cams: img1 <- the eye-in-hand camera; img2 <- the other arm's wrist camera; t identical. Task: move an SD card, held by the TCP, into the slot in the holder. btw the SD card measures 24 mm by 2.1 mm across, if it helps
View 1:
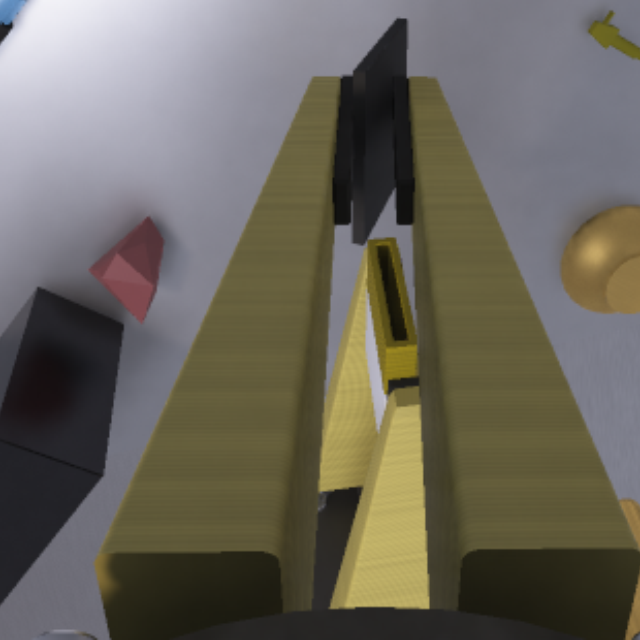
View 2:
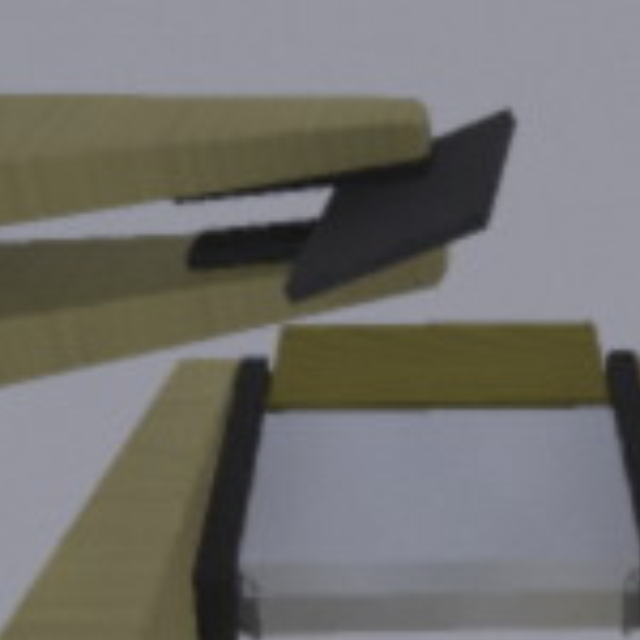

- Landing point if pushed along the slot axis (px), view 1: [376, 313]
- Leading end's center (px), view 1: [379, 205]
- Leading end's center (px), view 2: [382, 260]

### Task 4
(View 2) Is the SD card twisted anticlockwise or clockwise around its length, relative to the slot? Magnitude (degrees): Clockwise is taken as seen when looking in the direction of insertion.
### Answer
Clockwise, 26 deg
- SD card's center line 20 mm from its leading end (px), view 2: [411, 187]
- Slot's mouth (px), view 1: [391, 288]
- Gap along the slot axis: 28.3 mm
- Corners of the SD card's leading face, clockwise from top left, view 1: [393, 170], [403, 172], [364, 246], [352, 244]
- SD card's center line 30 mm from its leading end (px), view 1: [382, 53]
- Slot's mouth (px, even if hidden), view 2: [438, 354]

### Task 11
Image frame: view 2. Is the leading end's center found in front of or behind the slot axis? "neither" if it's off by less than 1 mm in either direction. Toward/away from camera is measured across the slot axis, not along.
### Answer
Behind

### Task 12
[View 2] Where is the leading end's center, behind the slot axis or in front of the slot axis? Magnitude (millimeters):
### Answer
Behind, 4.1 mm

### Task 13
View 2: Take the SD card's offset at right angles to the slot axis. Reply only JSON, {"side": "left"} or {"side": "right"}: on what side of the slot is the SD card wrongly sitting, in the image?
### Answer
{"side": "left"}

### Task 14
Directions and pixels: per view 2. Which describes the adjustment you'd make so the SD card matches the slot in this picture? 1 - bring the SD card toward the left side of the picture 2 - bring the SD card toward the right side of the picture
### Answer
2

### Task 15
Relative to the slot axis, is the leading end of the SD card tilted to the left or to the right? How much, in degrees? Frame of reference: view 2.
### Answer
Left, 8 deg

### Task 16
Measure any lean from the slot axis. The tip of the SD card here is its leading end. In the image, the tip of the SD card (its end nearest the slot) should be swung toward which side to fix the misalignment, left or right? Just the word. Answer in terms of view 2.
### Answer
right
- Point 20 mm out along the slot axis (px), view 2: [437, 260]

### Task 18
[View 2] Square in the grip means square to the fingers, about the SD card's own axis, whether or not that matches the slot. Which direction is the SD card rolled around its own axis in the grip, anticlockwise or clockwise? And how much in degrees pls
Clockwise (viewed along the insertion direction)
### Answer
Clockwise, 18 deg
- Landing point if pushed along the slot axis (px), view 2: [374, 392]
